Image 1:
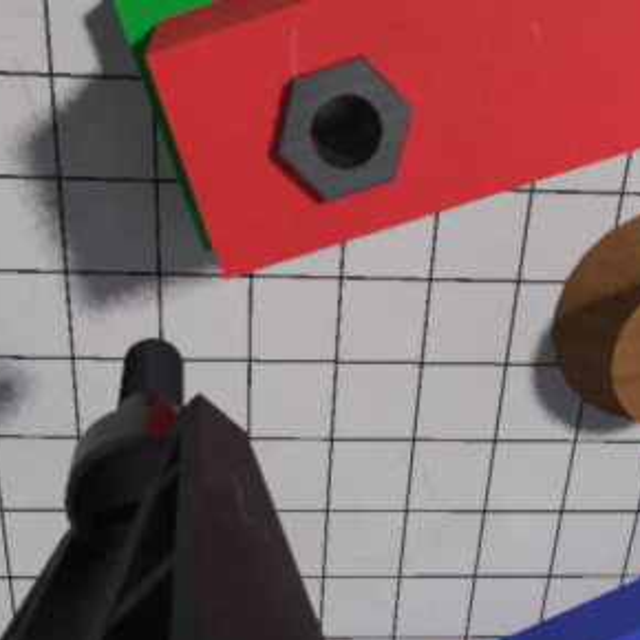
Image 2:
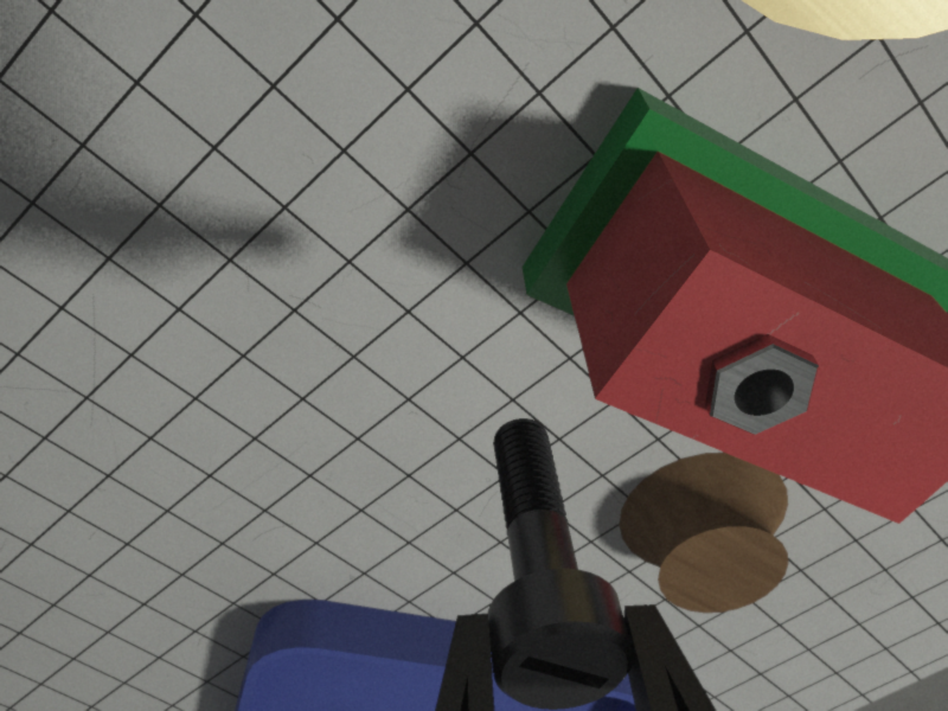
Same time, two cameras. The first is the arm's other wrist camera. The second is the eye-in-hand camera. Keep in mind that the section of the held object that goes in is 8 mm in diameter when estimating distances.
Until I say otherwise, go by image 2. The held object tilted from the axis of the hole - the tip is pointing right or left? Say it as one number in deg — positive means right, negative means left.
-2
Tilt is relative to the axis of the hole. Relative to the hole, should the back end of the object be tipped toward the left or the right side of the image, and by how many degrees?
Toward the left side, 2 degrees
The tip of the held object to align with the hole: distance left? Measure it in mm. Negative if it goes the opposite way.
-35.1
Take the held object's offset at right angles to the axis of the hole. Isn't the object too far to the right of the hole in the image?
No
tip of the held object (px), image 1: (154, 365)
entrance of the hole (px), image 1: (346, 132)
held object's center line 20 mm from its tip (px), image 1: (148, 431)
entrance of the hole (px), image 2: (764, 392)
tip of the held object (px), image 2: (520, 438)
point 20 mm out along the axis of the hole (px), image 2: (811, 488)
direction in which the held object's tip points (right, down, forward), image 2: [-0.08, -0.59, 0.81]
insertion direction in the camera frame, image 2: [-0.04, -0.59, 0.81]
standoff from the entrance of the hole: 6.8 mm
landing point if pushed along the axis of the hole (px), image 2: (516, 407)
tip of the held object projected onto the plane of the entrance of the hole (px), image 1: (157, 345)
